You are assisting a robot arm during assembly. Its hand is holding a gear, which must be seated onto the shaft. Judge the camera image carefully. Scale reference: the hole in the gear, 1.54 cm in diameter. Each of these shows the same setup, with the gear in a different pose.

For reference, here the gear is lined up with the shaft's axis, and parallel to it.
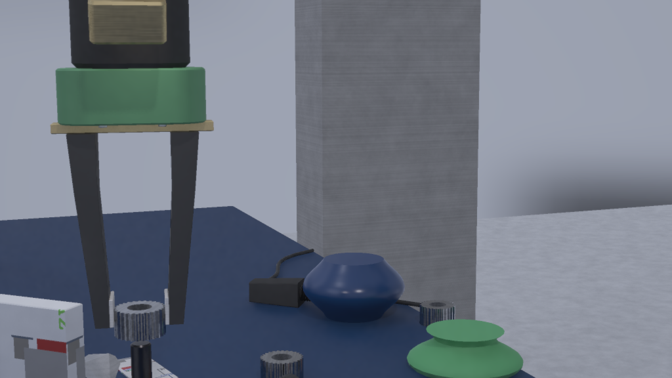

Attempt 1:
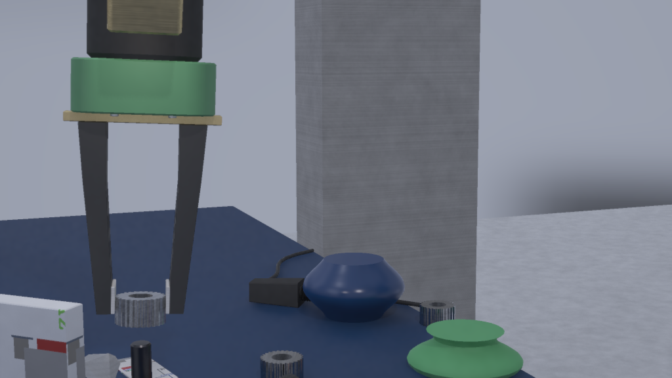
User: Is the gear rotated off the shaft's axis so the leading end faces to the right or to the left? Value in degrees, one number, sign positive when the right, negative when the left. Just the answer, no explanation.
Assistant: -2
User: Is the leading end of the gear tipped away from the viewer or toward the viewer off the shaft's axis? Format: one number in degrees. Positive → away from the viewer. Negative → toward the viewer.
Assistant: -4
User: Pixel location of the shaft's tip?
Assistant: (140, 342)
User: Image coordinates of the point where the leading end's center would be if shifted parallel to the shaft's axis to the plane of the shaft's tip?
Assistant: (140, 337)

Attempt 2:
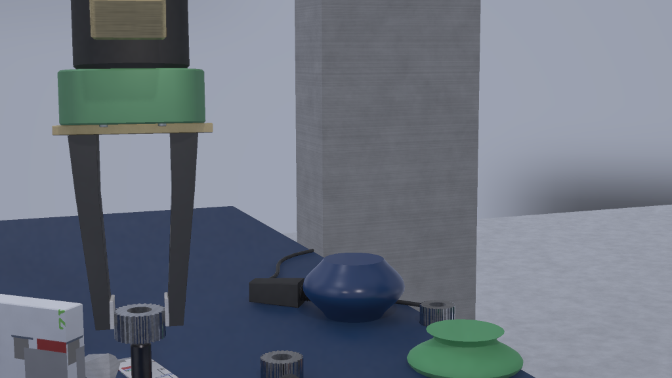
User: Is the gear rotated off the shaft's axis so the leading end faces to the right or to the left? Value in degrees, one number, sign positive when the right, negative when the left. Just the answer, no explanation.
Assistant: 0
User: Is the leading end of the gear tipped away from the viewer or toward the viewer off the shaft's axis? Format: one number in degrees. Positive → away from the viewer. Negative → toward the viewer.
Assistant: 0
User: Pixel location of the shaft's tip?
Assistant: (140, 342)
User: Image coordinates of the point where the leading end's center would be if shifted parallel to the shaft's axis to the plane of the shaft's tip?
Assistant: (140, 342)

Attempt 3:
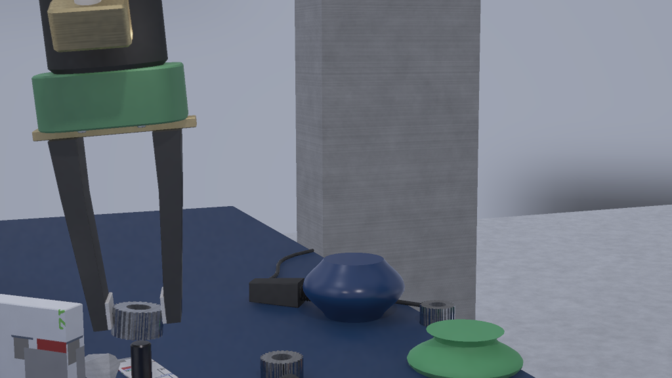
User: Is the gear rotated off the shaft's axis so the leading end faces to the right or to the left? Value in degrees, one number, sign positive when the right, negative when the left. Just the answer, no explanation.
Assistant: -5
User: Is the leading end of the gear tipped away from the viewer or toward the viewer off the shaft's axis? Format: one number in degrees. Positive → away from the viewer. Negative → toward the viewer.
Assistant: -2
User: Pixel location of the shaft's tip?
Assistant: (140, 342)
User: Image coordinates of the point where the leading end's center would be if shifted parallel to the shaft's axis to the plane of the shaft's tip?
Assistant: (137, 343)

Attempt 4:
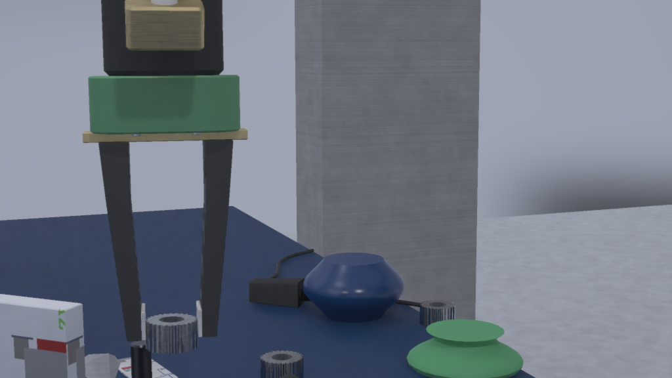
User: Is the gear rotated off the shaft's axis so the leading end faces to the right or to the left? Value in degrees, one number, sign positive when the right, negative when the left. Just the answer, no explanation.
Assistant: -1
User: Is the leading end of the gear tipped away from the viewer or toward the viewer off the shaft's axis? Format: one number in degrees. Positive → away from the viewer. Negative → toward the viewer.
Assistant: -2
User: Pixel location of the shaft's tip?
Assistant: (140, 342)
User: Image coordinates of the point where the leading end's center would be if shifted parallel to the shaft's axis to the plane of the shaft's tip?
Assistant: (171, 349)

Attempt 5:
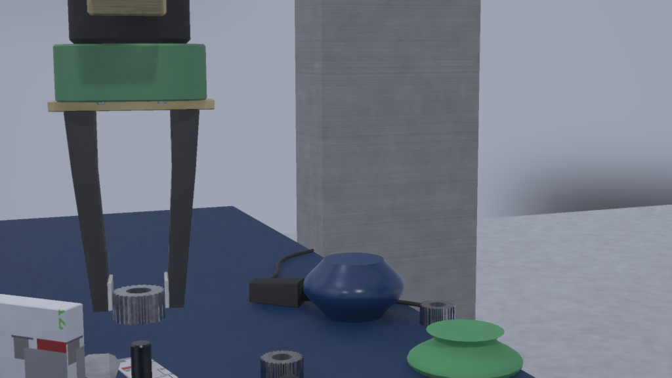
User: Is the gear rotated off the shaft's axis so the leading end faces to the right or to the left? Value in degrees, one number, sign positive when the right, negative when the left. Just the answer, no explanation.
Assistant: 0
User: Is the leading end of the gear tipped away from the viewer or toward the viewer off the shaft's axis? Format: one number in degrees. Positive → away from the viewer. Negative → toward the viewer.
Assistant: -1
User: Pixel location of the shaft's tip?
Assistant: (140, 342)
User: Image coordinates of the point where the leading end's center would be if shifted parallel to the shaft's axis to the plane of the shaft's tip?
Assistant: (140, 348)
